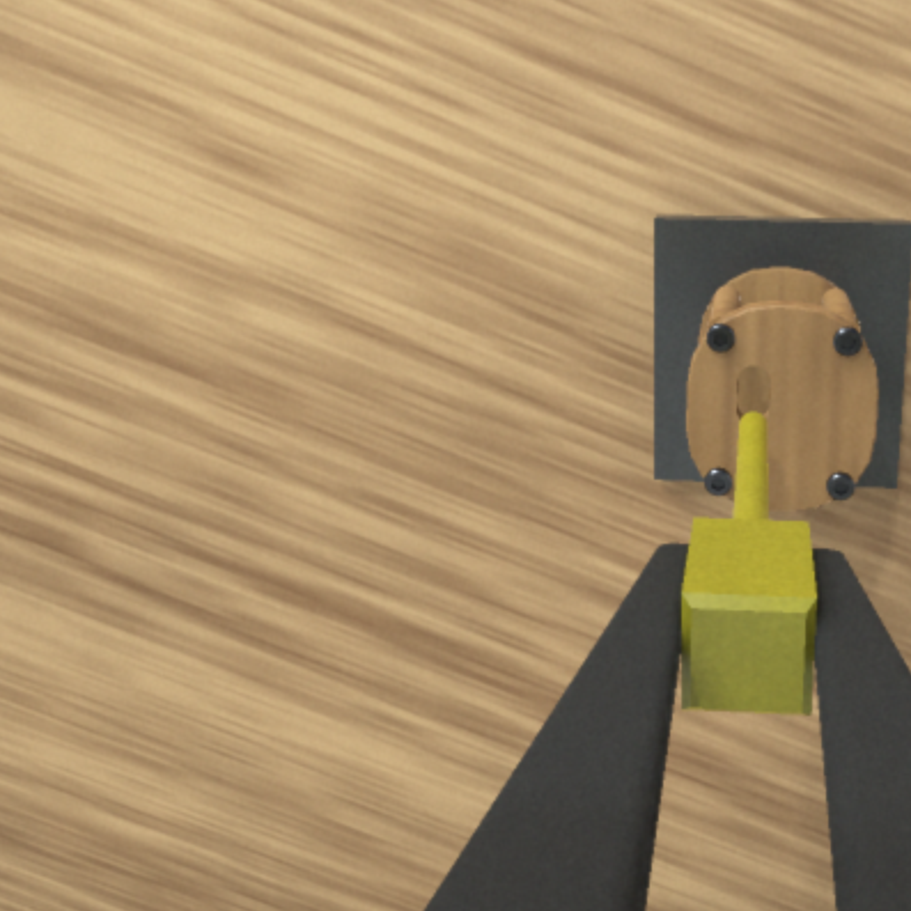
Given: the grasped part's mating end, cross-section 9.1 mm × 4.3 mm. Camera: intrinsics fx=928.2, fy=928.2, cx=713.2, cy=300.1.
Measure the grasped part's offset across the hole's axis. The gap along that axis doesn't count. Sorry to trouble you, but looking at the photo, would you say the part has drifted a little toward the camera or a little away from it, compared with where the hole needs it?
away
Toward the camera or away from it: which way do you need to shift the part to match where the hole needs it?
Toward
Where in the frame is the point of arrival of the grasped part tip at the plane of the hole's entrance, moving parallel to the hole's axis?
(753,413)
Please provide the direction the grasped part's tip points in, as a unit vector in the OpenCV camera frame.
[0.05, -0.23, 0.97]
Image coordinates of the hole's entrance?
(753,395)
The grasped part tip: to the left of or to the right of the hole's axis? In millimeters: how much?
0 mm
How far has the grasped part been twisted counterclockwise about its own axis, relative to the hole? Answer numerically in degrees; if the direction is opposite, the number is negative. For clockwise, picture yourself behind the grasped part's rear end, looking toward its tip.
0
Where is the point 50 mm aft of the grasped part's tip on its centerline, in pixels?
(748,626)
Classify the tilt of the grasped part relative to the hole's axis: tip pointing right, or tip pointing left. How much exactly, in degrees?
0 degrees
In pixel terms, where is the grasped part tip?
(753,439)
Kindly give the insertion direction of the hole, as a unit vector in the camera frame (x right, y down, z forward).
[0.05, -0.23, 0.97]
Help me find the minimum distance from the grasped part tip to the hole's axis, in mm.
3 mm
